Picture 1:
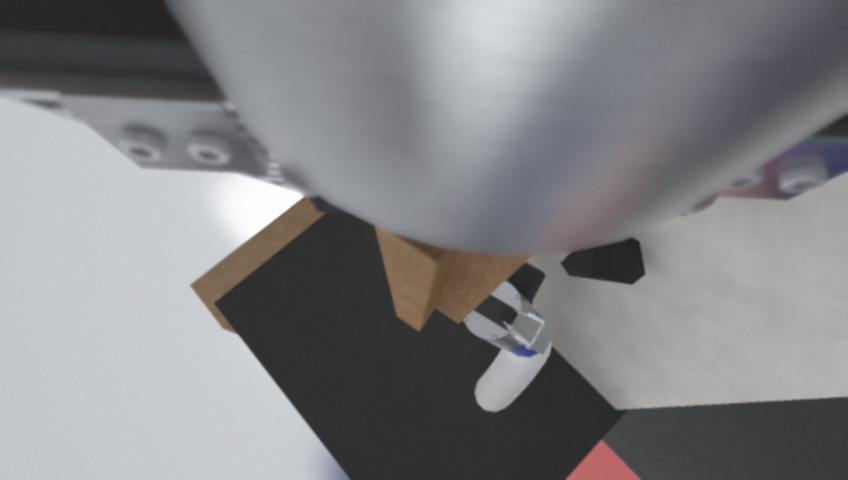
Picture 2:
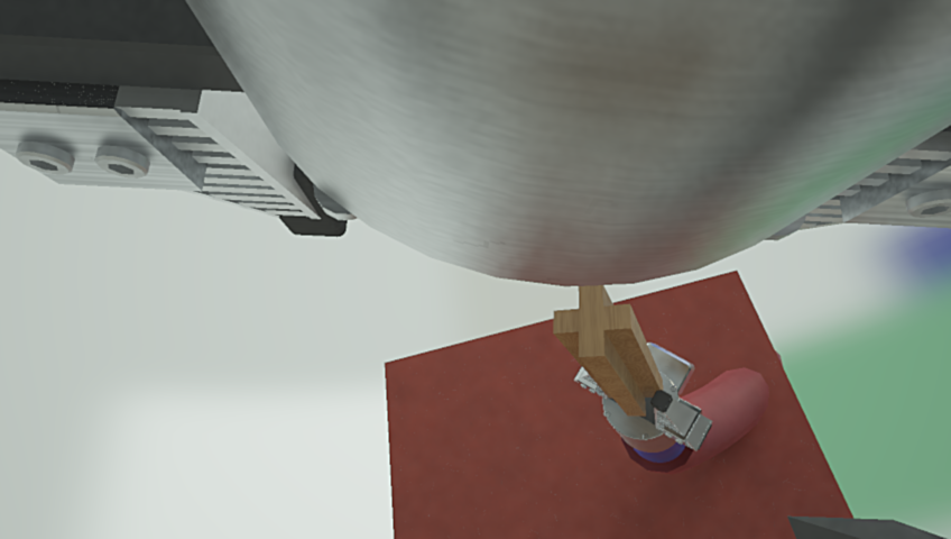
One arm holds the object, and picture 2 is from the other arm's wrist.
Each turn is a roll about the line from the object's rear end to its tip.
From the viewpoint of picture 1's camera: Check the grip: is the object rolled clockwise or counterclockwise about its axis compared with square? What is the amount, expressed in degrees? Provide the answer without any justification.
clockwise, 31°
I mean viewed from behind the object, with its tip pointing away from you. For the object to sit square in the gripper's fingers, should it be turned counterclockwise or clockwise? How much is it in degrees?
counterclockwise, 31°
